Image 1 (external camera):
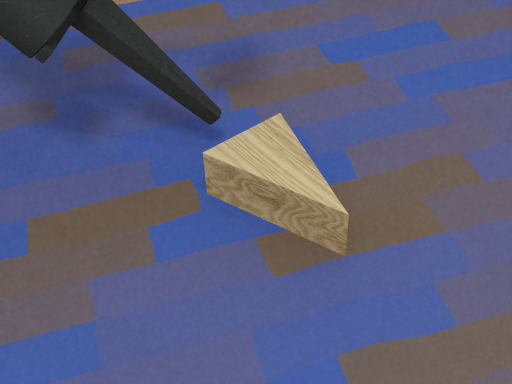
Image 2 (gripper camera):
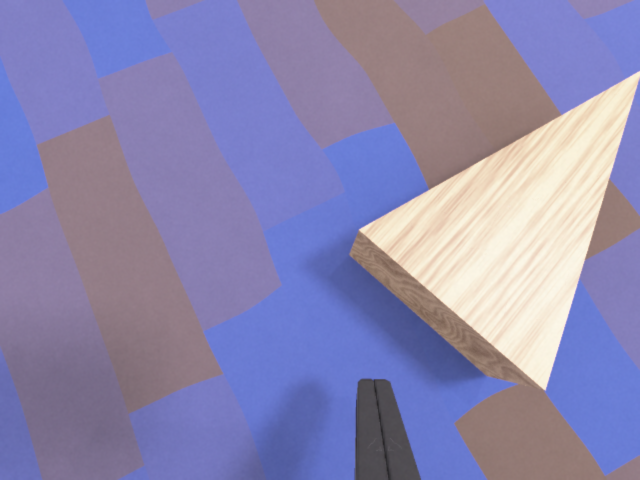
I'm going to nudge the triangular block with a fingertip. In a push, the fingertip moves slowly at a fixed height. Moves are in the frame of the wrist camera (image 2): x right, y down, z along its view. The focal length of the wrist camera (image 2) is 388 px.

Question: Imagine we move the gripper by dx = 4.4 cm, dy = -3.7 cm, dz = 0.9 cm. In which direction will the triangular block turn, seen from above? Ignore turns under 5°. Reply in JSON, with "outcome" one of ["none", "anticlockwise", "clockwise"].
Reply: {"outcome": "anticlockwise"}
